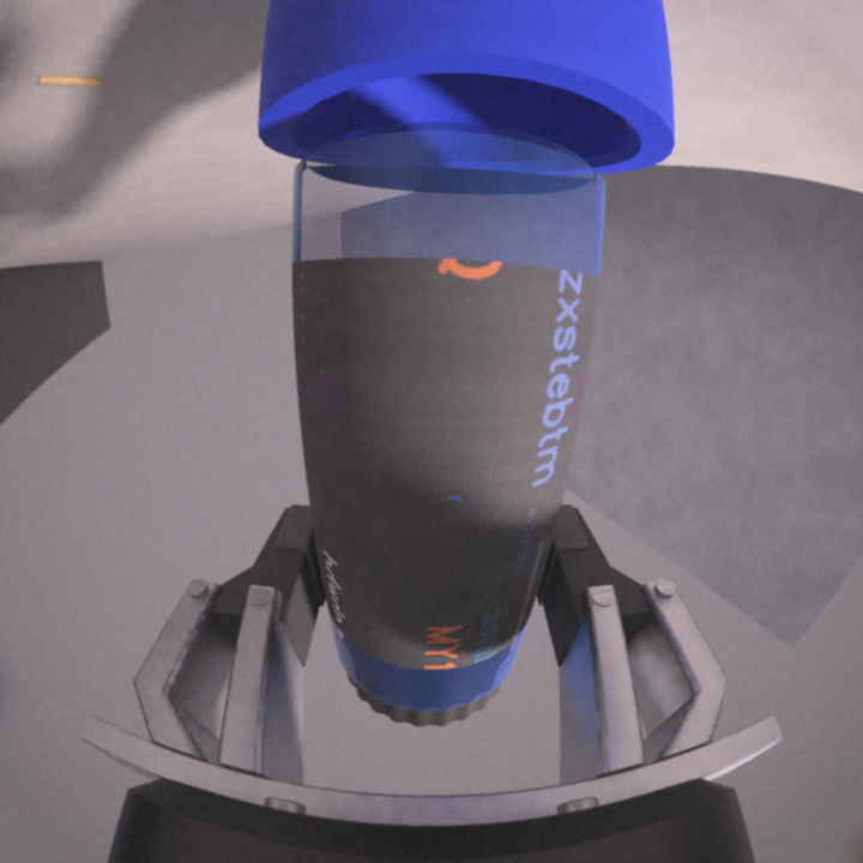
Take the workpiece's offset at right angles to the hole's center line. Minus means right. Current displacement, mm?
2.8 mm
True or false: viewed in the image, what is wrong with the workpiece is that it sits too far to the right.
False
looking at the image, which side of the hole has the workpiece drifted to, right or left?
left
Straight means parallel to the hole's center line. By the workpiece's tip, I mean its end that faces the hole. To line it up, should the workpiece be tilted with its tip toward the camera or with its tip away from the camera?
Tilt it 3° with its tip toward the camera.
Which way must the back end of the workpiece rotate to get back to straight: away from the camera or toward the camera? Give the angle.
Away from the camera, 3°
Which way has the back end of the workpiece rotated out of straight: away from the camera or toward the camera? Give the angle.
Toward the camera, 3°
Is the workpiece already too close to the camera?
Yes
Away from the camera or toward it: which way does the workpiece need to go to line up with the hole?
away
